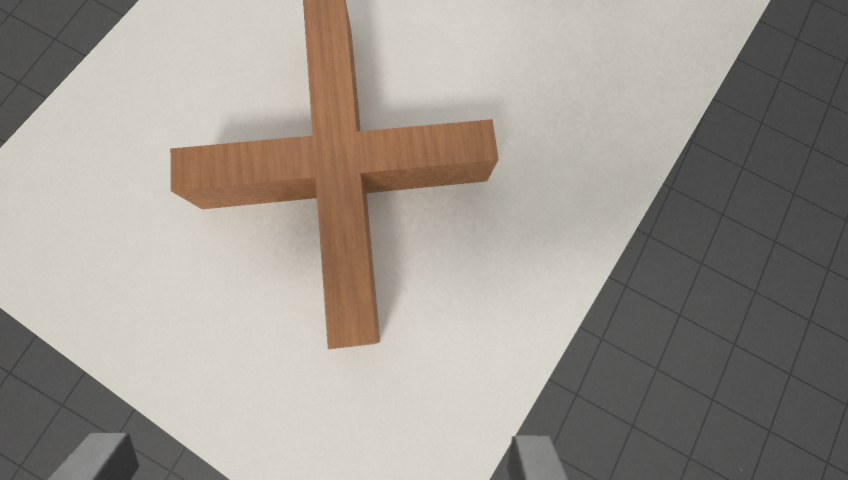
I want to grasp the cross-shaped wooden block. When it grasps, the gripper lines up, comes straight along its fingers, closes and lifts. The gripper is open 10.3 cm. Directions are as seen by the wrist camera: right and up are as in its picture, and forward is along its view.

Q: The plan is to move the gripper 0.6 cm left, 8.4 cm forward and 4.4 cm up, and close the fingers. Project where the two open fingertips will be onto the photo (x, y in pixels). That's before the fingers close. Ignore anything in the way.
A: (238, 270) and (462, 273)

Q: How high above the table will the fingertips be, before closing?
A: 0.7 cm

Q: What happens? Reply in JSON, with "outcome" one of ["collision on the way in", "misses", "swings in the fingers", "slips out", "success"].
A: {"outcome": "success"}

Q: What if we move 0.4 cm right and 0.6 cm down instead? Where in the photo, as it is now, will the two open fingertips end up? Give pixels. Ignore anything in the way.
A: (150, 471) and (524, 473)

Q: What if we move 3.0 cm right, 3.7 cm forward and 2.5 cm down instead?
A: (286, 473) and (574, 474)

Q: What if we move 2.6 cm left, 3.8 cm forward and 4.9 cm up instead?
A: (130, 263) and (418, 268)

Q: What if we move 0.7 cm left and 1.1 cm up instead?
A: (109, 408) and (484, 411)

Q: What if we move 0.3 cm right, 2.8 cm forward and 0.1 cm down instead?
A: (196, 413) and (502, 415)
